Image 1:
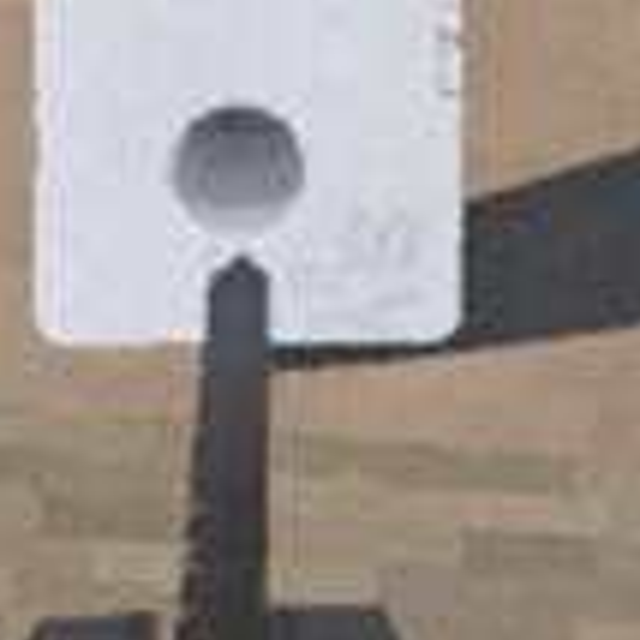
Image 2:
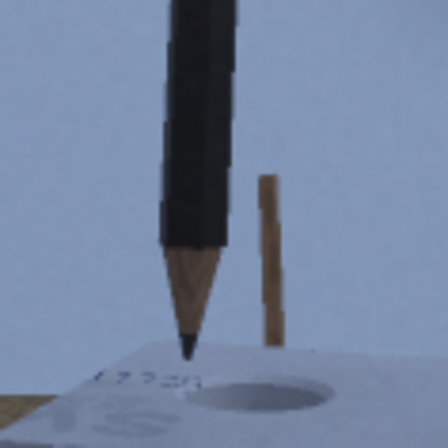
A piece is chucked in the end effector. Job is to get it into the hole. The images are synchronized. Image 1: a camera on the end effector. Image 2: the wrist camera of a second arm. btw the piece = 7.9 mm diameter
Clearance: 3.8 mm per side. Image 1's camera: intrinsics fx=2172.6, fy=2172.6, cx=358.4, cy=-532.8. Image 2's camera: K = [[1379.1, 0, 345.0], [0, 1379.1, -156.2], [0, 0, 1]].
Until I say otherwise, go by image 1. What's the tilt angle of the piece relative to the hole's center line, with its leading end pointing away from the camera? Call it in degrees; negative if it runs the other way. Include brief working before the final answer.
If it were straight, the piece would be seen about 20° from end-on
It's seen about 20° from end-on
Its tail end leans 20 - 20 = 0°
=> 0
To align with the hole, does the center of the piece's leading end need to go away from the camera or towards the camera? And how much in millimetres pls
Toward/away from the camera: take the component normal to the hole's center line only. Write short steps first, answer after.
Image 1: leading end at (243, 249), hole at (238, 174)
Image 2: leading end at (187, 360), hole at (255, 391)
Let g be the gap along the axis, d the offset away from image 1's camera, and s the offset to the right in image 1
s ≈ 1.1 mm
In image 1 it looks 8.0 mm out along the axis: 0.31 g + 0.95 d - 0.01 s = 8.0
In image 2 it looks 3.0 mm out along the axis: 0.97 g + 0.07 d - 0.21 s = 3.0
Solving: g = 2.8 mm, d = 7.5 mm
=> 7.5 mm towards
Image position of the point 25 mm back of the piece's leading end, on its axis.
(238, 339)
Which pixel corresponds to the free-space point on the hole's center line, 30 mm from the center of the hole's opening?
(231, 272)
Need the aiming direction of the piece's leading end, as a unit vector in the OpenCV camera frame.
[-0.03, 0.00, 1.00]
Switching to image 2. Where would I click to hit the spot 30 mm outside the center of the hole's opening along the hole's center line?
(266, 108)
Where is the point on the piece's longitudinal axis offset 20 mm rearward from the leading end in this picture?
(195, 171)
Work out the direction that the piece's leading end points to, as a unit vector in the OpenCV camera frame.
[-0.03, 0.99, -0.15]
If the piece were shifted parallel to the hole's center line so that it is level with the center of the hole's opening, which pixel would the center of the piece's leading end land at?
(186, 387)
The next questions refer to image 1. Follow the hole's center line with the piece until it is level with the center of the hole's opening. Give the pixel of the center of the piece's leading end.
(243, 240)
